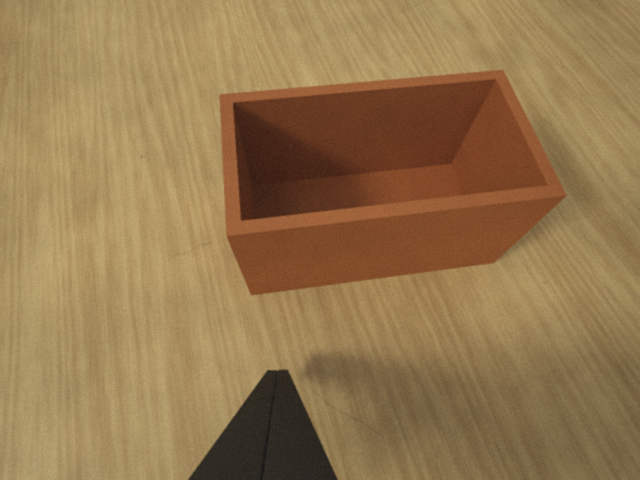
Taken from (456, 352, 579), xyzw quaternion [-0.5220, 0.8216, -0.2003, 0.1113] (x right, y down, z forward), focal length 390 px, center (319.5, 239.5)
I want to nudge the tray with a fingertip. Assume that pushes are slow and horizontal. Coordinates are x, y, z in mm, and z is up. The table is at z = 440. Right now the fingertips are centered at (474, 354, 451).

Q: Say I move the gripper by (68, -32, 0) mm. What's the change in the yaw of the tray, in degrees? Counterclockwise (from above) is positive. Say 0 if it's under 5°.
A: -40

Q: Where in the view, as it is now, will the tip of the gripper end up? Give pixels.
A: (285, 178)
